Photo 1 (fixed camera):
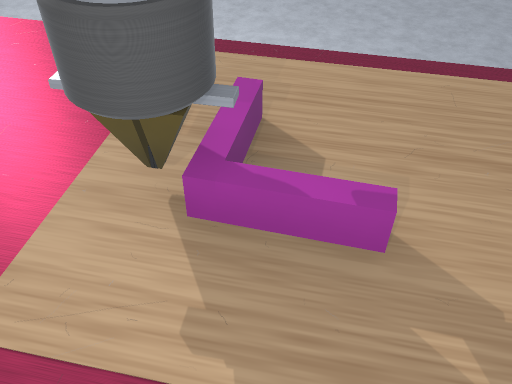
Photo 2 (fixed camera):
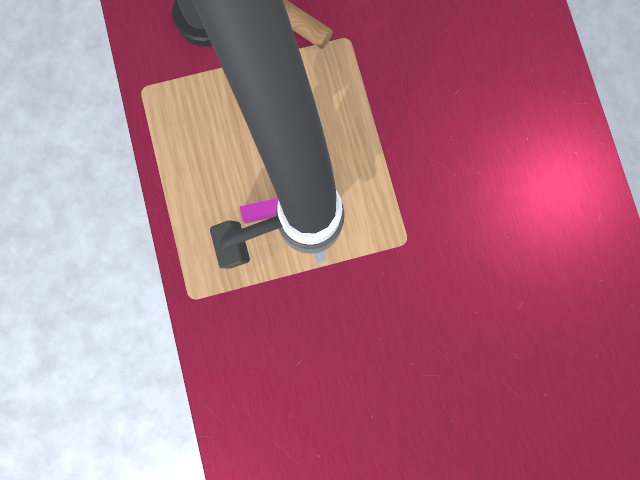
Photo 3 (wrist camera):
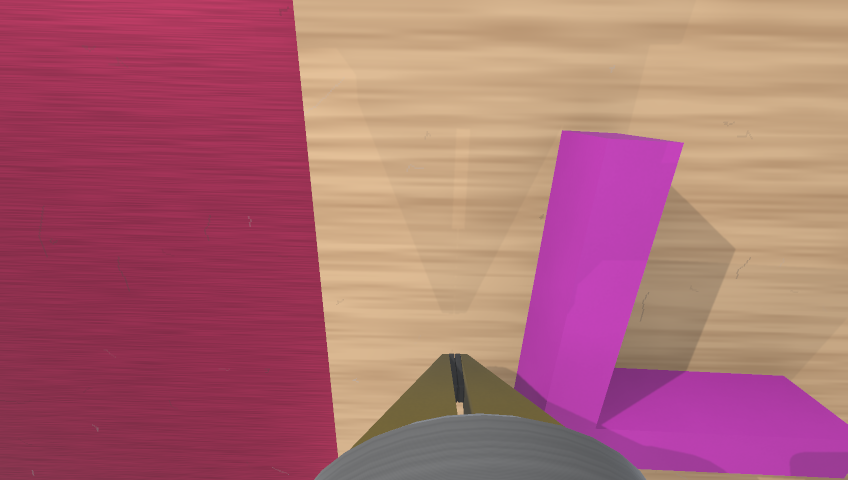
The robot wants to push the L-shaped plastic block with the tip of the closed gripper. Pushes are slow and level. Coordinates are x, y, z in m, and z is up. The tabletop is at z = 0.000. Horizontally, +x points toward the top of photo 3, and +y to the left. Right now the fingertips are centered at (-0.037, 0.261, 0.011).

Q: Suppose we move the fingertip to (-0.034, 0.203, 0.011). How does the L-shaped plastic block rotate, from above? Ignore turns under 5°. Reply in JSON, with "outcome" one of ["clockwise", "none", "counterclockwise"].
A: {"outcome": "none"}

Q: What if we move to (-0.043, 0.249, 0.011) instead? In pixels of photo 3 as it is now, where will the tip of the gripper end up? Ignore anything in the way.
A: (484, 373)

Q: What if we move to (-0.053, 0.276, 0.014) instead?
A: (415, 398)
